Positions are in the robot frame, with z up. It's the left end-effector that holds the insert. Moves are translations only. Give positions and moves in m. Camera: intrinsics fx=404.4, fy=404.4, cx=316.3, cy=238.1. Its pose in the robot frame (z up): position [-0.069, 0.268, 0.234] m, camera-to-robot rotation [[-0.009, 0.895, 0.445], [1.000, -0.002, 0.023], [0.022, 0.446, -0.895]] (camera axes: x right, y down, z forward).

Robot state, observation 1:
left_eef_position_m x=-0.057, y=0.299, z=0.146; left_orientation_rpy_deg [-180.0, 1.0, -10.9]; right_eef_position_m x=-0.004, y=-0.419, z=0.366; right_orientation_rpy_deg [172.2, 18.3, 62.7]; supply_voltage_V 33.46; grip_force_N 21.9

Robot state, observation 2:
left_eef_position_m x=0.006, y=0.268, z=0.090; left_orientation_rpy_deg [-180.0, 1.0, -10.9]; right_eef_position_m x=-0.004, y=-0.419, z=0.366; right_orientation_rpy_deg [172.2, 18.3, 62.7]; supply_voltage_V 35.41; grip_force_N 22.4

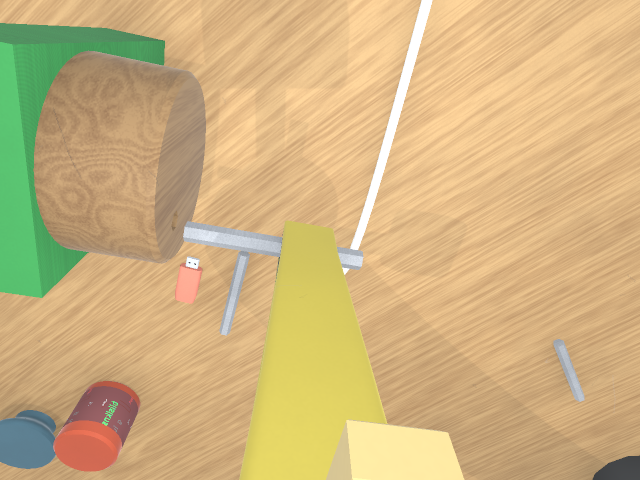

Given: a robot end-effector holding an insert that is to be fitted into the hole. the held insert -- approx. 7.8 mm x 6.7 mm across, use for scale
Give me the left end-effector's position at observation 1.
x=-0.057, y=0.299, z=0.146
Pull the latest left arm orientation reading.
[-180.0, 1.0, -10.9]
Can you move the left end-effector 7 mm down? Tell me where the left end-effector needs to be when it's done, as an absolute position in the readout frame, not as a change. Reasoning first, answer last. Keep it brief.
Now at x=0.006, y=0.268, z=0.090
Move by x=0.000, y=0.000, z=-0.007
x: 0.006 + 0.000 = 0.006
y: 0.268 + 0.000 = 0.268
z: 0.090 - 0.007 = 0.083
Final answer: x=0.006, y=0.268, z=0.083
